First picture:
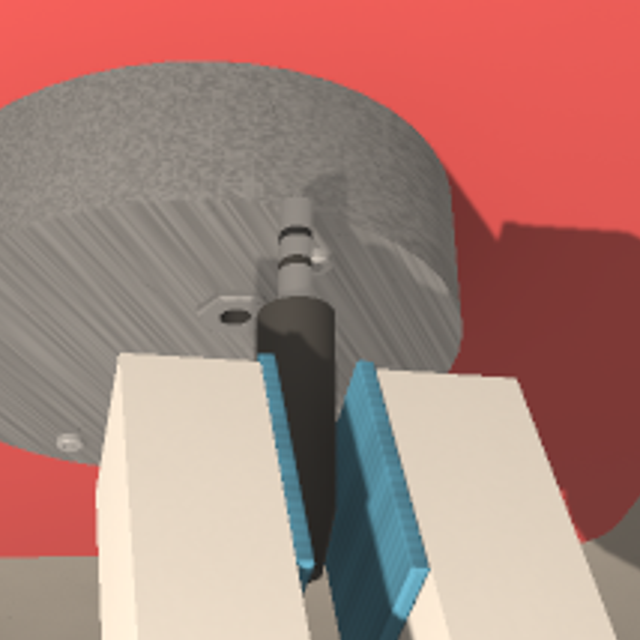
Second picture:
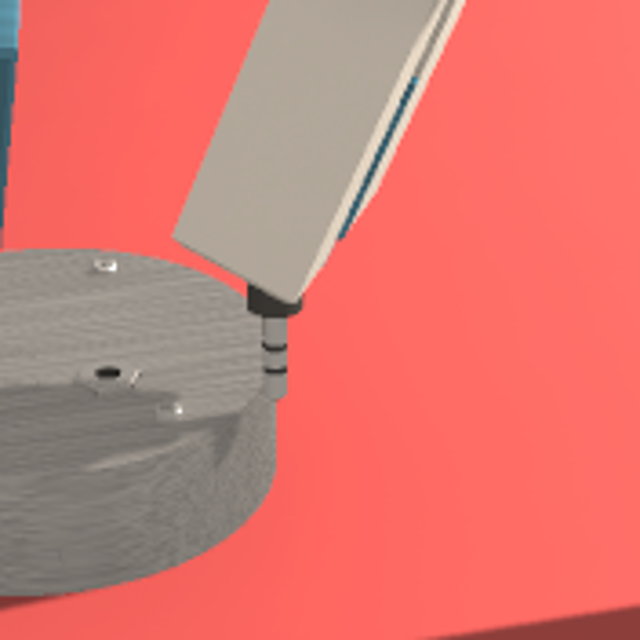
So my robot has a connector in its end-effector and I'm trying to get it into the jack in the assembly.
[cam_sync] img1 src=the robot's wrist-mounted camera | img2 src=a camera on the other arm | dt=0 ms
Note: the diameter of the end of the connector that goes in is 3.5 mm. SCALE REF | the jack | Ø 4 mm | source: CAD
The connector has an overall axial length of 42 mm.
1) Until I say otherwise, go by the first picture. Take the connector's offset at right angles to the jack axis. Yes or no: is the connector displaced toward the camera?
Yes

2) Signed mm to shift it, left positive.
7.2 mm

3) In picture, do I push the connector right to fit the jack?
No

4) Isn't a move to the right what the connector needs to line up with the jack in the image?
No

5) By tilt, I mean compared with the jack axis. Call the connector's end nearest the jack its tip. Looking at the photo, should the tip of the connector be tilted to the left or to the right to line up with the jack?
To the left.

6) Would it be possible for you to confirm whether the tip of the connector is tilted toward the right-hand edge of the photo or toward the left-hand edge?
It is tilted toward the right-hand edge.

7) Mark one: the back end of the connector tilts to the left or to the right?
left
